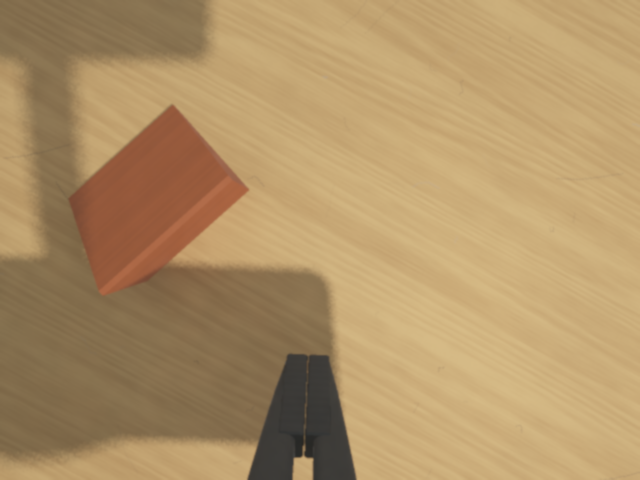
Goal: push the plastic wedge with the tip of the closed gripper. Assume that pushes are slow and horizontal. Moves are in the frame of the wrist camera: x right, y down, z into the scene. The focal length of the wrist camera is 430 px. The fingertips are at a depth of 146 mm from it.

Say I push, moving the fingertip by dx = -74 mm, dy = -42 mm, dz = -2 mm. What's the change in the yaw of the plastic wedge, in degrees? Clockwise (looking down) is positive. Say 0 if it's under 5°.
37

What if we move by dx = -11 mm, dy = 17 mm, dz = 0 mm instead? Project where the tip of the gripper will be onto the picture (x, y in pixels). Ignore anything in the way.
(274, 415)

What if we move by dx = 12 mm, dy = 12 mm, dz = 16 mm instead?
(340, 385)

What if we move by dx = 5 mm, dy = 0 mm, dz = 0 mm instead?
(321, 365)

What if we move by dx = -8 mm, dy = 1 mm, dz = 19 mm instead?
(288, 353)
